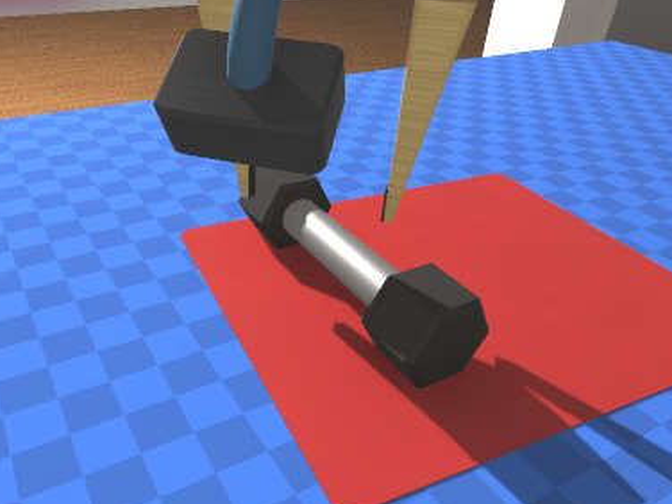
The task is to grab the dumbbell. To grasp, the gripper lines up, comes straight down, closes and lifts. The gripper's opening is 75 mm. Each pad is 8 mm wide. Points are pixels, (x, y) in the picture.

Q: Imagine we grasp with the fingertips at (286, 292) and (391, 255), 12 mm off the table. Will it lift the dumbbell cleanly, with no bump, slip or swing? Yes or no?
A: Yes
